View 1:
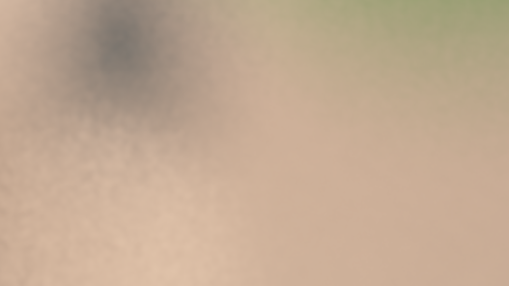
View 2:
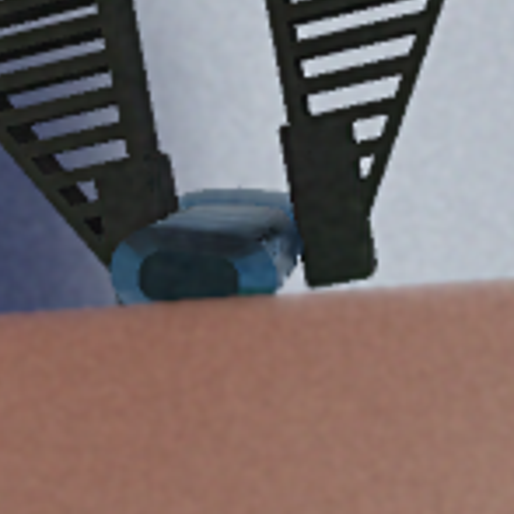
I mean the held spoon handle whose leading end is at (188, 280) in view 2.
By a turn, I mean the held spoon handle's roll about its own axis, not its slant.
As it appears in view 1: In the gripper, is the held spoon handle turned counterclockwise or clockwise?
Counterclockwise
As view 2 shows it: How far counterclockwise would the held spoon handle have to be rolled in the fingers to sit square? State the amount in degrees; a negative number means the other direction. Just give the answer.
19
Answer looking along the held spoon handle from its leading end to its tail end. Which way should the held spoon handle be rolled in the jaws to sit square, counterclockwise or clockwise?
Counterclockwise
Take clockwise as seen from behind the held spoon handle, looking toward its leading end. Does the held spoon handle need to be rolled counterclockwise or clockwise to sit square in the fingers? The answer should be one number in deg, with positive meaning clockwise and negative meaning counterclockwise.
19
